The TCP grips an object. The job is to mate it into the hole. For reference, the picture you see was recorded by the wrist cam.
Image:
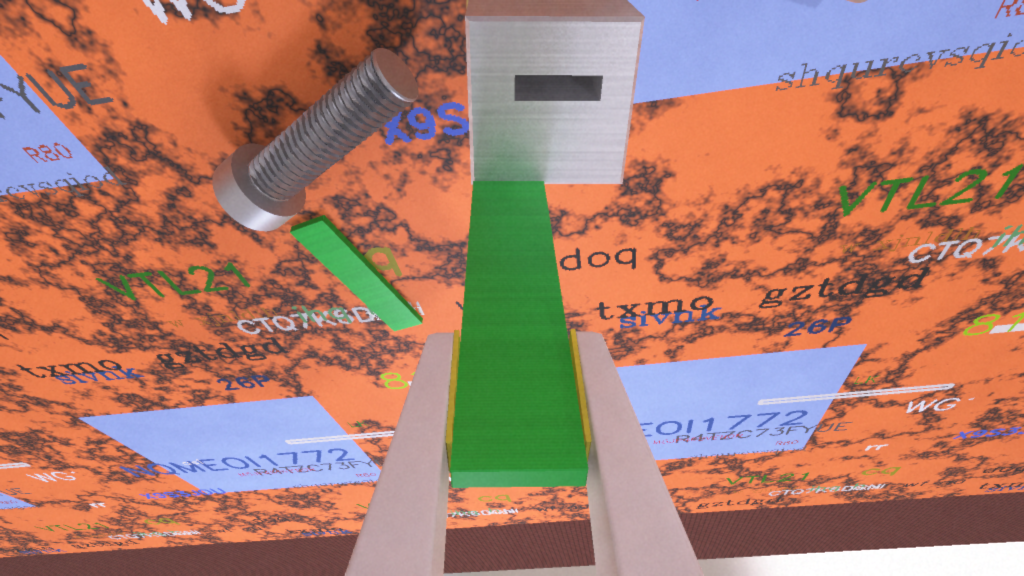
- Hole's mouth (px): (558, 88)
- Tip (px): (508, 187)
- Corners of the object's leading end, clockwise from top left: (473, 180), (544, 180), (543, 194), (473, 194)
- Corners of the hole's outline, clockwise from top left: (514, 75), (603, 75), (600, 101), (514, 101)
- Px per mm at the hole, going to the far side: 4.4
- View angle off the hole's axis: 17 deg
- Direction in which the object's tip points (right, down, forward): [-0.02, -0.59, 0.81]
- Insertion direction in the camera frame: [-0.02, -0.59, 0.81]
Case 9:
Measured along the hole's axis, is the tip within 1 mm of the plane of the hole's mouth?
Yes
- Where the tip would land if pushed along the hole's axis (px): (508, 187)
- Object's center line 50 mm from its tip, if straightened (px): (512, 307)
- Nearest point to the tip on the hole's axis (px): (558, 88)
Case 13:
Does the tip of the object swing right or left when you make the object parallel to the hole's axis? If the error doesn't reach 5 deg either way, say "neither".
neither
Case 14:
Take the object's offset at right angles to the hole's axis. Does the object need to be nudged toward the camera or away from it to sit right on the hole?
Toward it
